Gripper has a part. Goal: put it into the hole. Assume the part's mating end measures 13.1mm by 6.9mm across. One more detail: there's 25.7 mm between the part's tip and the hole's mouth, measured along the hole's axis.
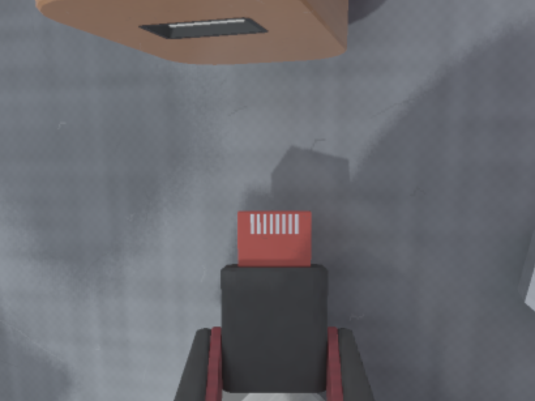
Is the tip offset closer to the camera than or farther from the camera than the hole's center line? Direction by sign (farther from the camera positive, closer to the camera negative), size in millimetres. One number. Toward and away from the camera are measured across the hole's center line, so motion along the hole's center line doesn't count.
23.6

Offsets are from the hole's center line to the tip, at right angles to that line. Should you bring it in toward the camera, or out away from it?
In toward the camera

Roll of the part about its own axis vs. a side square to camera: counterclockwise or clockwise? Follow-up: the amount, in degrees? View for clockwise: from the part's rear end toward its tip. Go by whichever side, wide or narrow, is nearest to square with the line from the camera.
0°

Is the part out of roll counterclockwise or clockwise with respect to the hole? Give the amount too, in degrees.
clockwise, 16°

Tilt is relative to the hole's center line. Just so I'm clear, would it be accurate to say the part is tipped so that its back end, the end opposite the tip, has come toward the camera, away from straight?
Yes

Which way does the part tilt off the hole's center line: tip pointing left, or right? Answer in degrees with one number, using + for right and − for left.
1

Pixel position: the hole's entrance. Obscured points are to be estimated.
x=204, y=29

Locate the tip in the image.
x=274, y=211

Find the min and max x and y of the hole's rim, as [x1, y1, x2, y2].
[144, 18, 262, 37]

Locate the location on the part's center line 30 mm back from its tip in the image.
x=274, y=370

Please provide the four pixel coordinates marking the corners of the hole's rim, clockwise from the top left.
x=144, y=26, x=244, y=18, x=262, y=31, x=170, y=37

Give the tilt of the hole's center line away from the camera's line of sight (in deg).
79°

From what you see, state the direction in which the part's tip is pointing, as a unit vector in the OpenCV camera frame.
[0.00, -0.99, -0.14]

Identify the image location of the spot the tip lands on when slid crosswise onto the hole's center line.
x=211, y=228

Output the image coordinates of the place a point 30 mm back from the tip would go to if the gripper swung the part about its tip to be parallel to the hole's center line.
x=275, y=364

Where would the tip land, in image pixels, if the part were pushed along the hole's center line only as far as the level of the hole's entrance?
x=273, y=60
